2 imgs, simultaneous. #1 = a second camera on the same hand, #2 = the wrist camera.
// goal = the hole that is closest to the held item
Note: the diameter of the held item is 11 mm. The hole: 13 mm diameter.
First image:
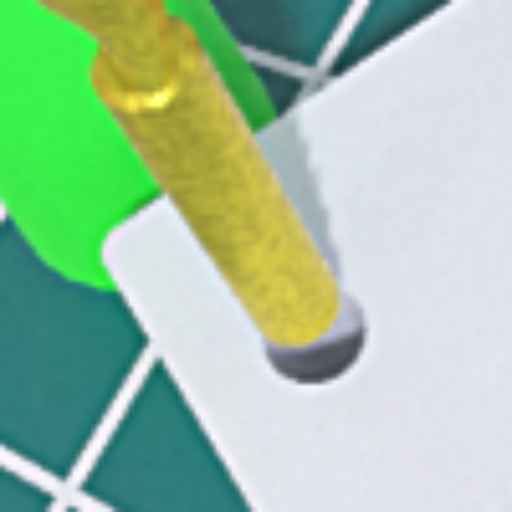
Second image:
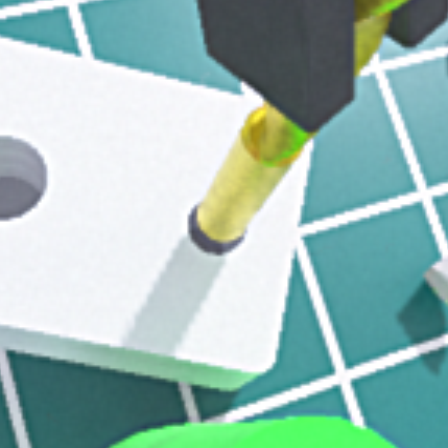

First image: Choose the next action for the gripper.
It's lined up and straight, so slide it straight in.
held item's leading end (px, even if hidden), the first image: (297, 306)
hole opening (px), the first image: (314, 333)
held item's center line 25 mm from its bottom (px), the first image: (232, 202)
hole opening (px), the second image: (217, 224)
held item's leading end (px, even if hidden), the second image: (223, 216)
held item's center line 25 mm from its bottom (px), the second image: (244, 182)
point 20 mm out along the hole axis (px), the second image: (233, 200)
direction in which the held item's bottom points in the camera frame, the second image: [-0.28, 0.35, 0.90]
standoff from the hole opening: 7.2 mm
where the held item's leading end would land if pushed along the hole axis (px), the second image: (217, 224)
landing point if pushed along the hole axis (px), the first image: (314, 333)
